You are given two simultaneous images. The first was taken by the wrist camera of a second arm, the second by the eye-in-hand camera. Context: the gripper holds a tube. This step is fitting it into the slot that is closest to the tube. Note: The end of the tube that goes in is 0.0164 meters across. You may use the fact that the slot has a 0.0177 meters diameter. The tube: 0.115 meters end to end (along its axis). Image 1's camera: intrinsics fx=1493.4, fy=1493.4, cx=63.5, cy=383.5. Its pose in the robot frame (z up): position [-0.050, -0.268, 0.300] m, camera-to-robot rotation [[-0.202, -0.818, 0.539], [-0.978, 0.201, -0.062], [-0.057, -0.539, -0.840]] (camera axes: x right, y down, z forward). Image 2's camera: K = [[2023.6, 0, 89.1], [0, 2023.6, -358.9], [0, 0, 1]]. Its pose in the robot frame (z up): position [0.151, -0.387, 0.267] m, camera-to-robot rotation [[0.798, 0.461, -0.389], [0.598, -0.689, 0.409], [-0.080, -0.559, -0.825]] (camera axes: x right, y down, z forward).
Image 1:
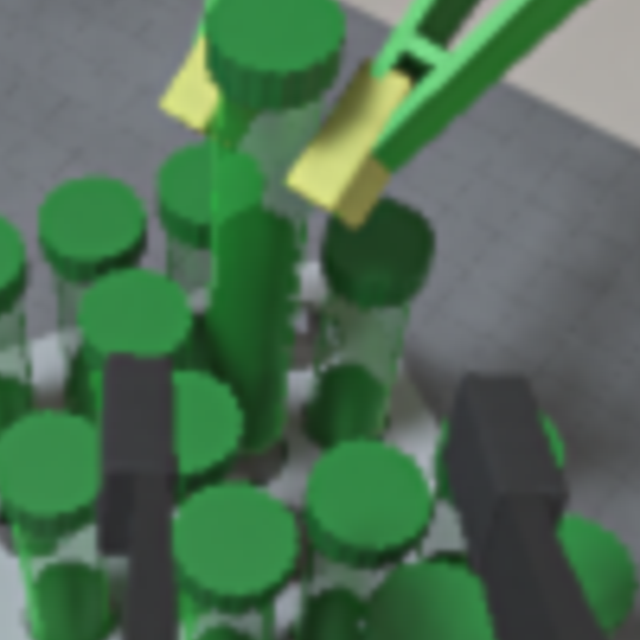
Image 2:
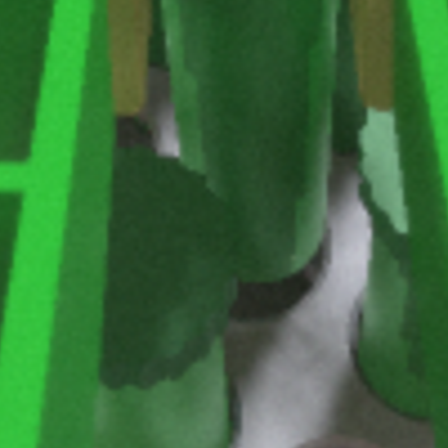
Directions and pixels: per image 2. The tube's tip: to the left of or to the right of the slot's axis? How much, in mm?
Right, 0.5 mm

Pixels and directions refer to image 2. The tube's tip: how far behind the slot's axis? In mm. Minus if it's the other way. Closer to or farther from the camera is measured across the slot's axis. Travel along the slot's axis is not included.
0.0

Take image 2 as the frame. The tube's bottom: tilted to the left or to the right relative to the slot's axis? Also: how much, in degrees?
0°

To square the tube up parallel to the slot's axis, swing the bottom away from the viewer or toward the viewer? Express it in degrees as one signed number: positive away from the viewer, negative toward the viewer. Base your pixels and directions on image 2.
0
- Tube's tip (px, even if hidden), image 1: (243, 424)
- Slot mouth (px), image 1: (243, 451)
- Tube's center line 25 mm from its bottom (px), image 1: (248, 359)
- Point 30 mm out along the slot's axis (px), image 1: (249, 376)
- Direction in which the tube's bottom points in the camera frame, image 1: [0.06, 0.54, 0.84]
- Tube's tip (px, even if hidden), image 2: (256, 215)
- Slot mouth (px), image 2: (252, 243)
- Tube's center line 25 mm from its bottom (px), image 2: (253, 140)
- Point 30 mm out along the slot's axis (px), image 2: (249, 158)
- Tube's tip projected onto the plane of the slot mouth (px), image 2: (257, 243)
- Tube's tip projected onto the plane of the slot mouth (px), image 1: (241, 450)
